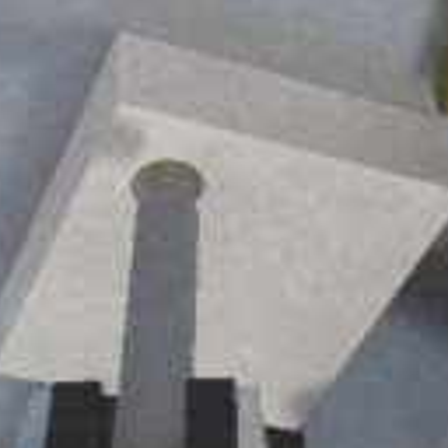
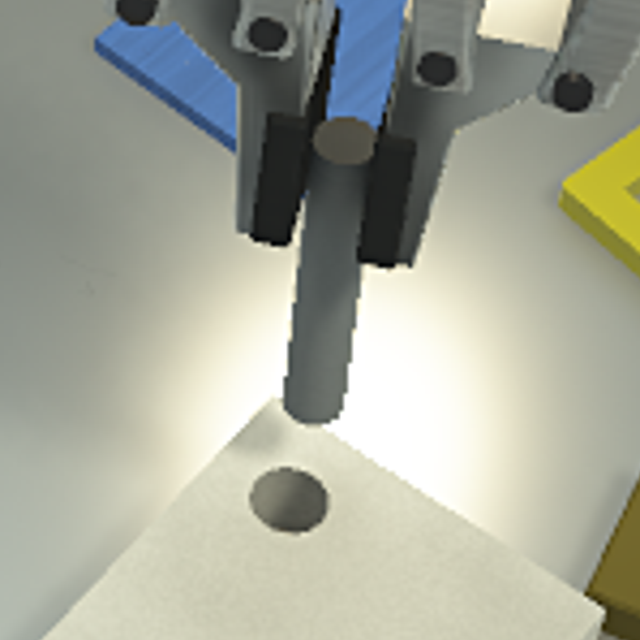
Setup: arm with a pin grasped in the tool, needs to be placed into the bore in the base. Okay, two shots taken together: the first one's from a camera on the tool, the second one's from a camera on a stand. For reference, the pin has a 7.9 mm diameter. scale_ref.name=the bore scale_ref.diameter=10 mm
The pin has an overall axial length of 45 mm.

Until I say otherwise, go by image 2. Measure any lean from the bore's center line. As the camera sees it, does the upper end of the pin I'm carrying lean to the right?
No
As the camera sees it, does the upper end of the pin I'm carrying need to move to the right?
Yes
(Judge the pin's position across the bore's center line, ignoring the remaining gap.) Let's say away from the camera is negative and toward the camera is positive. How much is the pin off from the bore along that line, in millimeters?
-7 mm
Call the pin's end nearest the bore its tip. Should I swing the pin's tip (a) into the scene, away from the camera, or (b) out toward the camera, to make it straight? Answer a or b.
a
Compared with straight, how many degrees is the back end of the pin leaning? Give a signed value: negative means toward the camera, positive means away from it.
+5°
